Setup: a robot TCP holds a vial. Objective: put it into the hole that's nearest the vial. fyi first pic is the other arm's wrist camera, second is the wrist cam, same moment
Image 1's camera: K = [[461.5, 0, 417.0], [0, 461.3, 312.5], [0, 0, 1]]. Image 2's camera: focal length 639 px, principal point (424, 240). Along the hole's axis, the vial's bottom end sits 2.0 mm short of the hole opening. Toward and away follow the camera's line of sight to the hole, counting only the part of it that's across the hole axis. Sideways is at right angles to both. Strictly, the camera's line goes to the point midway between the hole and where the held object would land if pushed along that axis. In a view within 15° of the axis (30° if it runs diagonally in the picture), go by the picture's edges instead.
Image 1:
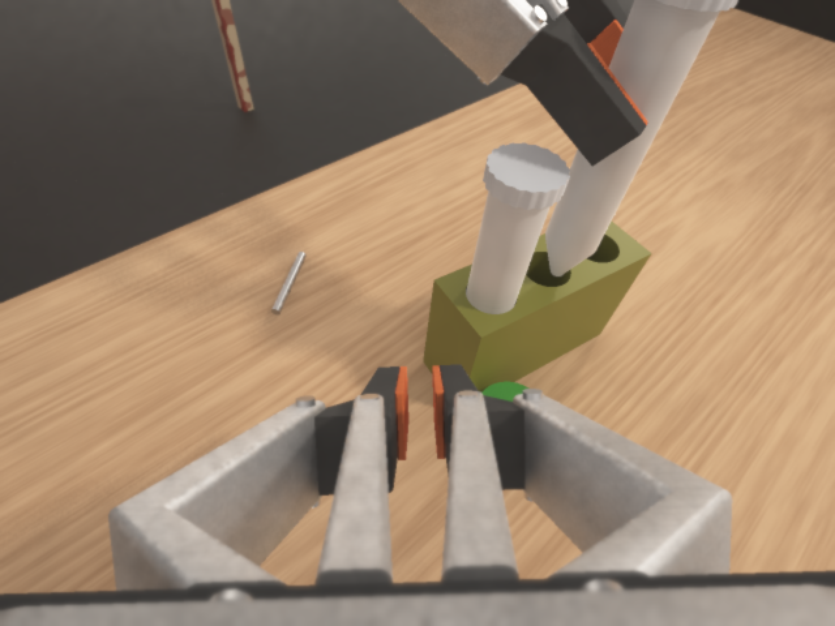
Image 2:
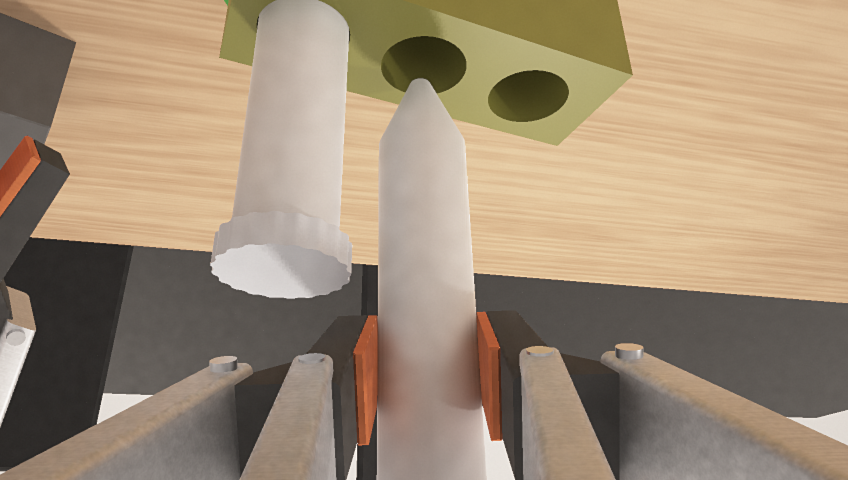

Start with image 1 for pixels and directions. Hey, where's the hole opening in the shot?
(546, 268)
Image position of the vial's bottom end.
(556, 272)
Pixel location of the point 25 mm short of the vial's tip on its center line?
(573, 233)
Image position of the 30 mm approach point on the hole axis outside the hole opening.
(565, 222)
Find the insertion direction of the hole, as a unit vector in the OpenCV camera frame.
[-0.06, 0.62, 0.78]
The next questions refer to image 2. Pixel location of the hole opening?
(423, 67)
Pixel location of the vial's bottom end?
(420, 85)
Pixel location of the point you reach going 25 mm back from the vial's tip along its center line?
(422, 157)
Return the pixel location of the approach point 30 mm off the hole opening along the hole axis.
(425, 155)
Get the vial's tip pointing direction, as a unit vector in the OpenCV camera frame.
[-0.03, -0.90, 0.44]
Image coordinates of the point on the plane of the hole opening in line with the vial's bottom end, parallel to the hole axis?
(420, 79)
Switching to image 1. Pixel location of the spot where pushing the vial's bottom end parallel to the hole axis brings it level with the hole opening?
(555, 274)
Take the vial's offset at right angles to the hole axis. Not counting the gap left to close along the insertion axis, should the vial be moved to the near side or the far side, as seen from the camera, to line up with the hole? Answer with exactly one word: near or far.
far
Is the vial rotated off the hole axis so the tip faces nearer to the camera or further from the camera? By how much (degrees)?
0 deg
